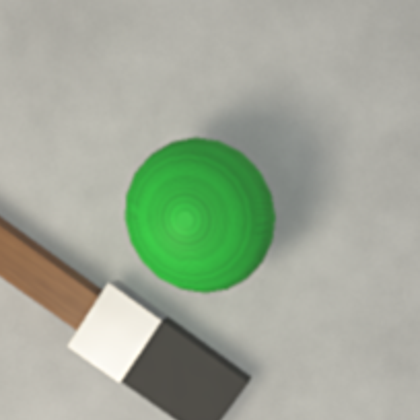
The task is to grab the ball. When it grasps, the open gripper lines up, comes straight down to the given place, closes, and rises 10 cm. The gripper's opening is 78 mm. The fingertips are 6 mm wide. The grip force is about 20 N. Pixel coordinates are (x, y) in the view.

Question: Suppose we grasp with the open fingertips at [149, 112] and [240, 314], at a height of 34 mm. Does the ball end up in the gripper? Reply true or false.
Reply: true
